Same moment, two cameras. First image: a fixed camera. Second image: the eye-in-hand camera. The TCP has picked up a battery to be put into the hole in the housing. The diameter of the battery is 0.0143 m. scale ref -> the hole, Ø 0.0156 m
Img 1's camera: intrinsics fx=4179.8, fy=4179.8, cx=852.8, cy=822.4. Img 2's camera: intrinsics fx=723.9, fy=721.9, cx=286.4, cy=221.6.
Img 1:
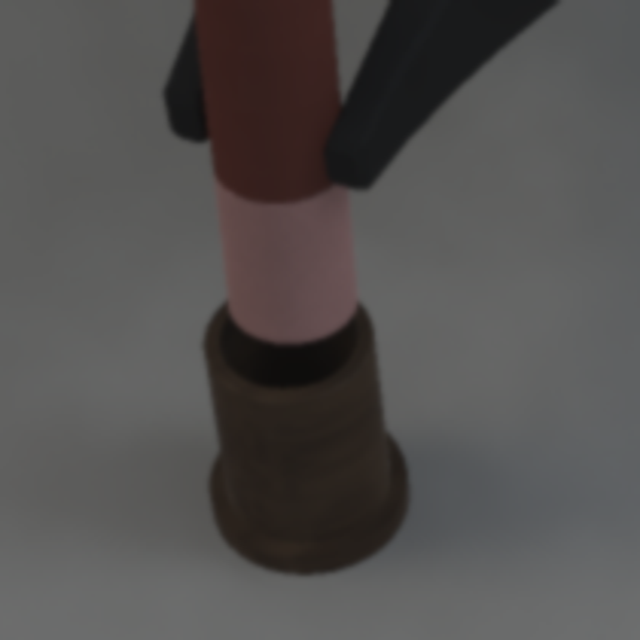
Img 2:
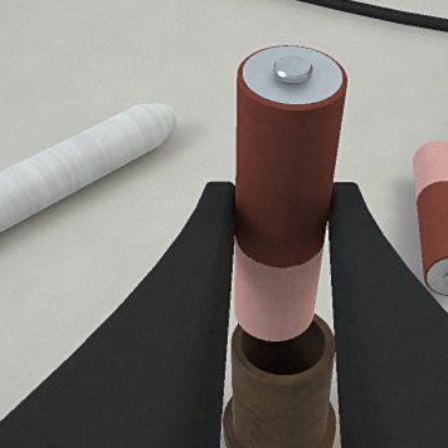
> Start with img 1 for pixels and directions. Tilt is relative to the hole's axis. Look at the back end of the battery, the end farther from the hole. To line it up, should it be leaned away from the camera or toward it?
Toward it

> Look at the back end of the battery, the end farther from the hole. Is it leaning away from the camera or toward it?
Away

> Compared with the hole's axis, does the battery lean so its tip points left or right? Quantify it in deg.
Left, 2°

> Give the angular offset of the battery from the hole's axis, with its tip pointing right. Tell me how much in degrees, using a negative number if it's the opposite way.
-2

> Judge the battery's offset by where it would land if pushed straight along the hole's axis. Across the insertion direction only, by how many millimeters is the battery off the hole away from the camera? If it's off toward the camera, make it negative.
-1.8 mm

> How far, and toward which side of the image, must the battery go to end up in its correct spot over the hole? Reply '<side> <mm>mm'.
left 1.1mm
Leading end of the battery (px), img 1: [293, 302]
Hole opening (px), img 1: [288, 337]
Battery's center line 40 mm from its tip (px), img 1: [264, 10]
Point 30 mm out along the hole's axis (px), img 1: [262, 147]
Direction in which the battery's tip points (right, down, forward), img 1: [-0.02, 0.67, 0.74]
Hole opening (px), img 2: [283, 341]
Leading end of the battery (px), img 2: [274, 309]
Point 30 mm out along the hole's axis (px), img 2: [288, 216]
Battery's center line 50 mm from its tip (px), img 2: [292, 73]
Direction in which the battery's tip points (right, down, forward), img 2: [-0.06, 0.69, 0.72]
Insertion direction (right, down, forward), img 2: [-0.03, 0.76, 0.65]
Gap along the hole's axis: 7.5 mm
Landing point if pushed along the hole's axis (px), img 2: [273, 336]
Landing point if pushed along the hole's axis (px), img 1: [299, 348]

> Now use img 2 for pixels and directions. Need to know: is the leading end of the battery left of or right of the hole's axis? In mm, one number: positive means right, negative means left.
-1.9

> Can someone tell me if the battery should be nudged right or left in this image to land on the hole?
It should be nudged right.
